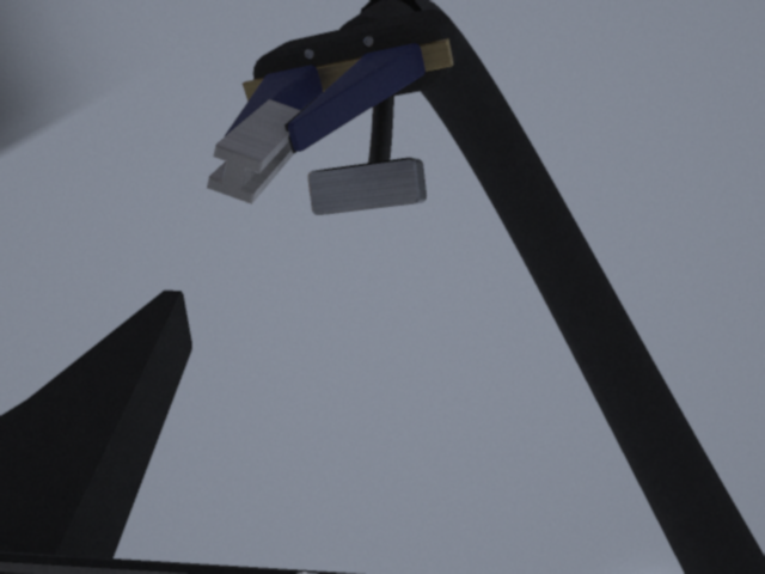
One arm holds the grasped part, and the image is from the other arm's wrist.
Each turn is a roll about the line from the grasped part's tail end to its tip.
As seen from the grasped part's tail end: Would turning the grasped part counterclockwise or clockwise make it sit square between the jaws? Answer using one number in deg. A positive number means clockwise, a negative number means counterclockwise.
31.4
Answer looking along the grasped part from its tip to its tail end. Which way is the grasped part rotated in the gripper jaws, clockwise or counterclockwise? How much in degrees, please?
clockwise, 31.4°
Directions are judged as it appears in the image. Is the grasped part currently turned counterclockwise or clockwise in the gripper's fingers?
clockwise
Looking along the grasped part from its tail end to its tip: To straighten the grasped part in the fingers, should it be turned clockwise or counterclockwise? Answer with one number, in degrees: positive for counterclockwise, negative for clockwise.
-31.4
